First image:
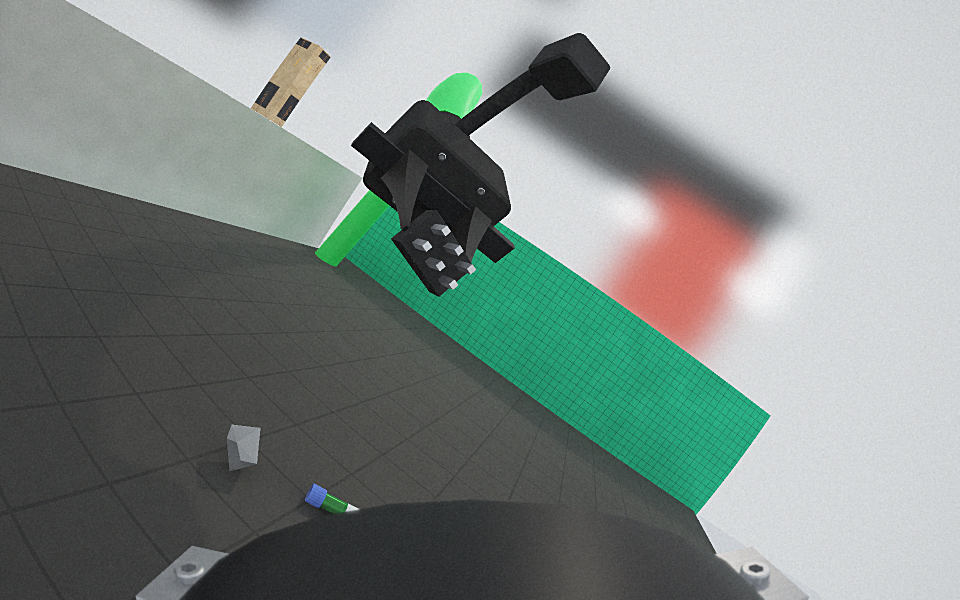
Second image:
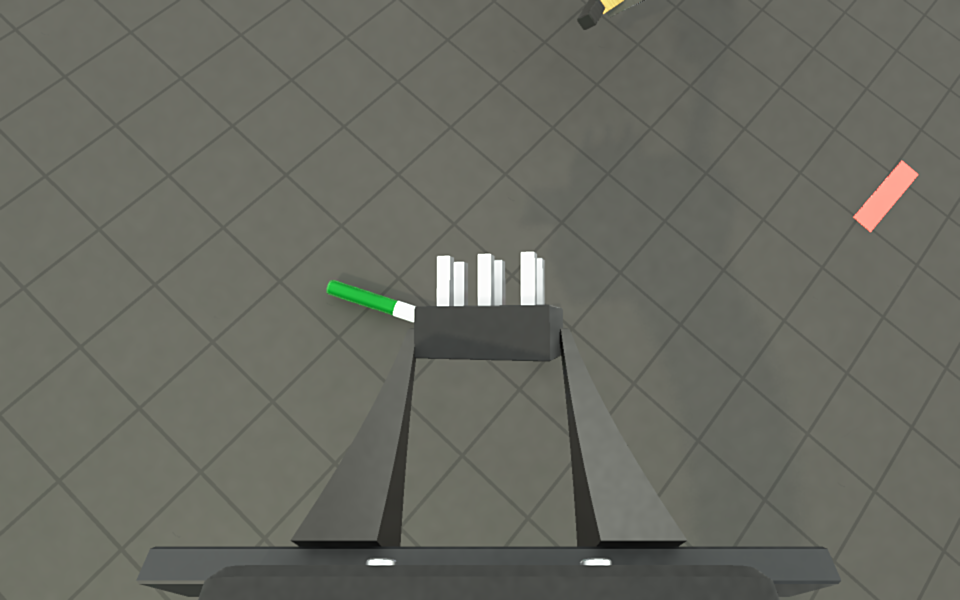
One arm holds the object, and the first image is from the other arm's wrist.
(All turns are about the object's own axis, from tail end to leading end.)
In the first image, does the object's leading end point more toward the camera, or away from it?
toward
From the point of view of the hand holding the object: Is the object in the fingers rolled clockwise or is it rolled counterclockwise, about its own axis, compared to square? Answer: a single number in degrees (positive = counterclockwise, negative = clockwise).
+17
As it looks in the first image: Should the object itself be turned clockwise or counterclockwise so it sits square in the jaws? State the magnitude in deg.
counterclockwise, 17°
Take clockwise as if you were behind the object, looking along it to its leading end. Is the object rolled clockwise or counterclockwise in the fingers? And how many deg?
counterclockwise, 17°
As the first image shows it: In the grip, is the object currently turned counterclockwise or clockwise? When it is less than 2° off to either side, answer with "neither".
clockwise
